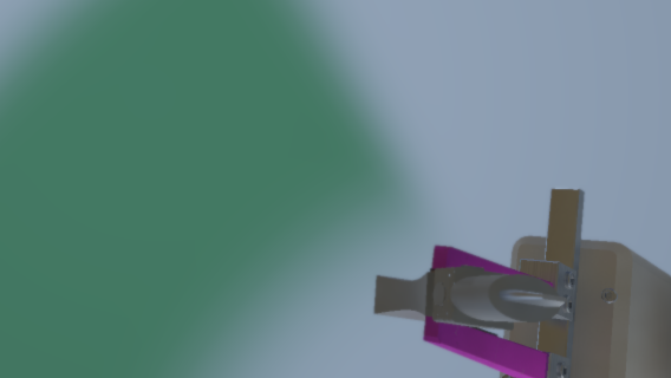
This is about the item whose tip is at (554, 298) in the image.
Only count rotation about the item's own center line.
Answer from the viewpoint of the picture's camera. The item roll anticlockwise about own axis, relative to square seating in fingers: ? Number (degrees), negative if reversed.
4
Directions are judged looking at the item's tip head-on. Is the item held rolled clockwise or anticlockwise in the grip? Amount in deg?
anticlockwise, 4 deg
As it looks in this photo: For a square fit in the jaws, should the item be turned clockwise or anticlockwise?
clockwise
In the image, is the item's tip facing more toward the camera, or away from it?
toward
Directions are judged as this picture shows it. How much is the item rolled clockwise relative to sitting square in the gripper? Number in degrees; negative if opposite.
-4
